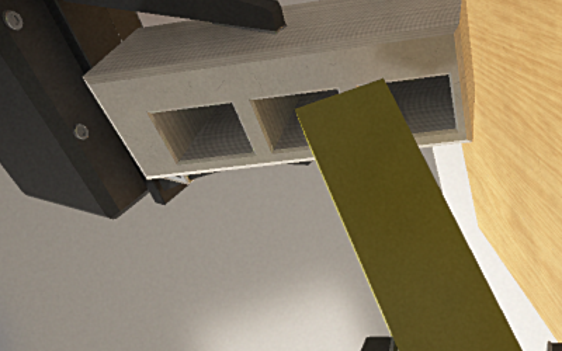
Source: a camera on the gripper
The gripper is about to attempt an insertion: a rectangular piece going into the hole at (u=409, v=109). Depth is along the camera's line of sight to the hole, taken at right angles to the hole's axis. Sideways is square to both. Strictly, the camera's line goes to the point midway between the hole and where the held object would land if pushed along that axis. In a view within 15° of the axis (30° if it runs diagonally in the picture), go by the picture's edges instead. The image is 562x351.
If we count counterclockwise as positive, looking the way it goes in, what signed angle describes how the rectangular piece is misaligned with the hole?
-2.0°
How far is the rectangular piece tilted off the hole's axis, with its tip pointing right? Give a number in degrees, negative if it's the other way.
-30.8
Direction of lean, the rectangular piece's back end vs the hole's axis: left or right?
right
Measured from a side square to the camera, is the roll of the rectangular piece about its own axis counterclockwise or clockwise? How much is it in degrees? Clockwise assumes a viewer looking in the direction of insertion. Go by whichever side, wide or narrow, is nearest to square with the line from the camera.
clockwise, 7.6°
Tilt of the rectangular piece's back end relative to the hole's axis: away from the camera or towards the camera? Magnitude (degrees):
away, 8.1°
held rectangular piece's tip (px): [345, 114]
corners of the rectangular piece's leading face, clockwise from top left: [294, 109], [383, 77], [391, 119], [310, 148]
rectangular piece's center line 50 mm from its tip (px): [417, 268]
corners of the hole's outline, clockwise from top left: [359, 87], [448, 75], [456, 129], [372, 139]
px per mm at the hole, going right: 3.6
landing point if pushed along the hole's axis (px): [355, 86]
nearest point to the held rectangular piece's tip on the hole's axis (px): [403, 137]
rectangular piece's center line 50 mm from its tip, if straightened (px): [304, 228]
